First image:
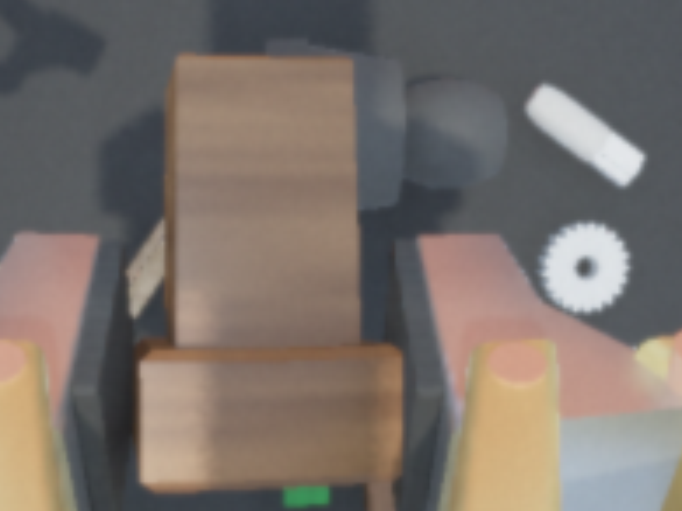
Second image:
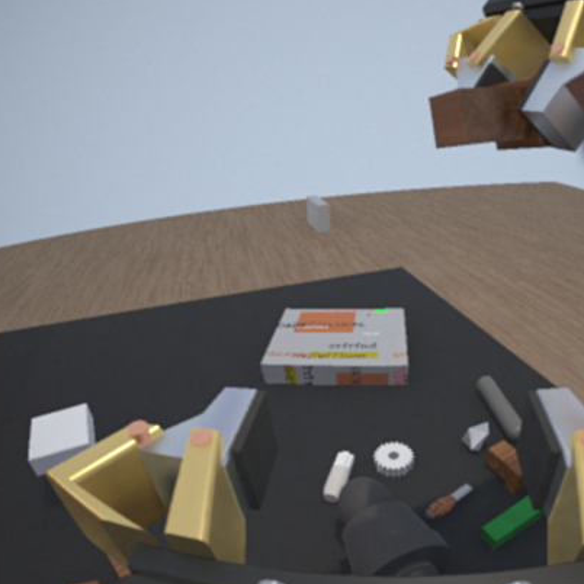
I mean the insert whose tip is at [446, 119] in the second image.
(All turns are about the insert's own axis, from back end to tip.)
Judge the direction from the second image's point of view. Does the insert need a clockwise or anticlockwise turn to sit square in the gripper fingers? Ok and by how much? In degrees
Clockwise, 9°
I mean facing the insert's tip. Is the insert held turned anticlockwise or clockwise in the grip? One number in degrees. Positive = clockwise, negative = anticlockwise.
-9
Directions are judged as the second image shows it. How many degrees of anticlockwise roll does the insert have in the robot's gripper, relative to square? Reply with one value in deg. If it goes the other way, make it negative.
9
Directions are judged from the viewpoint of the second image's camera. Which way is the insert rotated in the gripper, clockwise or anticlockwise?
Anticlockwise
